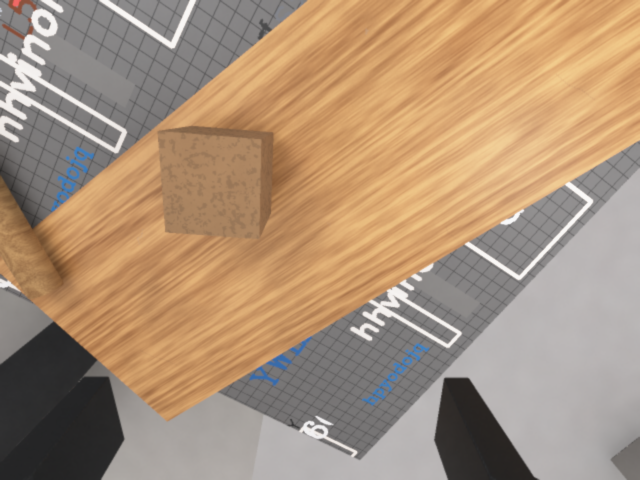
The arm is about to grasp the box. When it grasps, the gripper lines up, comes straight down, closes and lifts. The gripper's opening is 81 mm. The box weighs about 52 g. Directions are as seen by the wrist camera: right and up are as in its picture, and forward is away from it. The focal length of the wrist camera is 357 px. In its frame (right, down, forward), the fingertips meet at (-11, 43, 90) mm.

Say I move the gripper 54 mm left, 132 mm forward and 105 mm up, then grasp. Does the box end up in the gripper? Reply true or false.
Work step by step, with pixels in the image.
Open fingertips: (151, 139) and (281, 140)
Their height above the table: 39 mm
Way in: clear.
The fingers overlap it by 19 mm from their tips.
Width at the pads: 59 mm
Once gripped, the pads press on it head-on.
Weight: about 52 g
Center of mass: (223, 178), 26 mm horizontally from the middle of where it's gripped
The pads can hold that.
Answer: true
